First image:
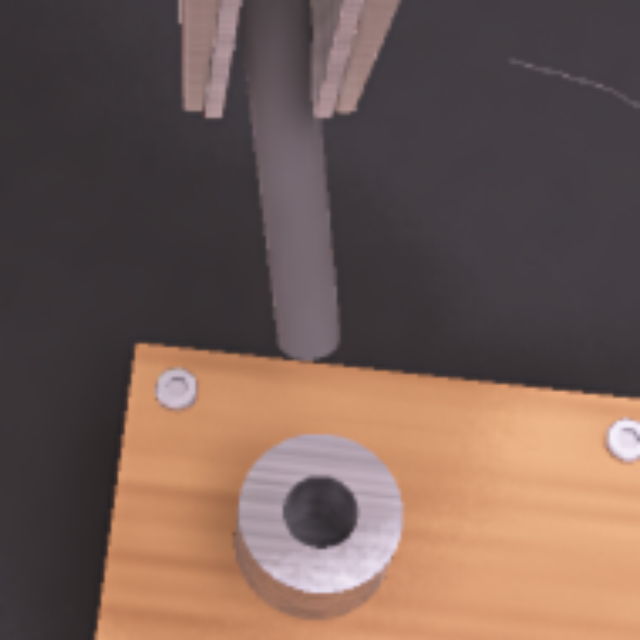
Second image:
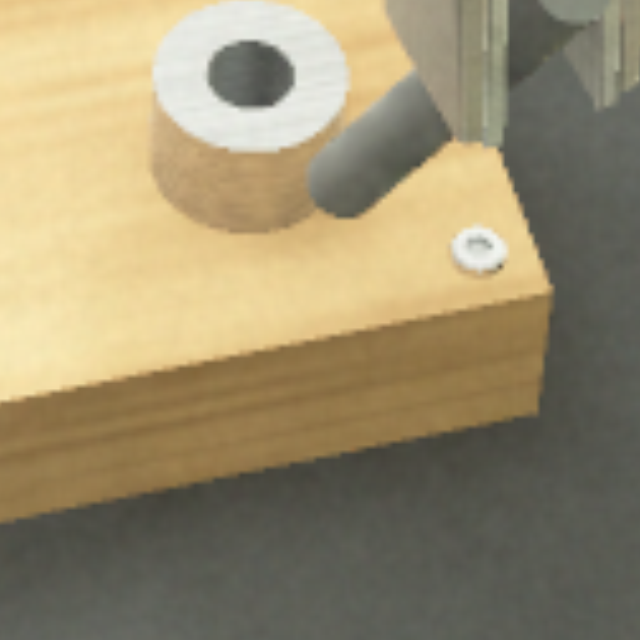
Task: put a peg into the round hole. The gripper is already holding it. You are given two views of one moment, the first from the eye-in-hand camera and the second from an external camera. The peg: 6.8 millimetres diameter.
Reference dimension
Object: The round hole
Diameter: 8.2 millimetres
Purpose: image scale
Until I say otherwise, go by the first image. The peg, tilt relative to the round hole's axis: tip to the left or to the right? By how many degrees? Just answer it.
Right, 12 deg
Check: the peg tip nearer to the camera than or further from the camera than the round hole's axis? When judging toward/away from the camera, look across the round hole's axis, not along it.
Further
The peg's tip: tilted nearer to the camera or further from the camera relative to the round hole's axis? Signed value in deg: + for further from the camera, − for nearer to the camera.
-23
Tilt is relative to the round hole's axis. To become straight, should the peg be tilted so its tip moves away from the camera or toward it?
It should be tilted so its tip moves away from the camera.
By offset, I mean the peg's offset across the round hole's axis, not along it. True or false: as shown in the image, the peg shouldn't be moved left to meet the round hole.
True
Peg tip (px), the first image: (309, 338)
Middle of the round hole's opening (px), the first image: (320, 511)
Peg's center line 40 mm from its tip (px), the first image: (277, 35)
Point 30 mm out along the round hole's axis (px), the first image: (343, 420)
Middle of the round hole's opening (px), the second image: (250, 74)
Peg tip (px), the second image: (342, 182)
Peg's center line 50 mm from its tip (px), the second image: (540, 11)
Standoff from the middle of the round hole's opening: 5 mm
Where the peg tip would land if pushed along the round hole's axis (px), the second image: (339, 218)
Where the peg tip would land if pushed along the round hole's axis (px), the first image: (306, 355)
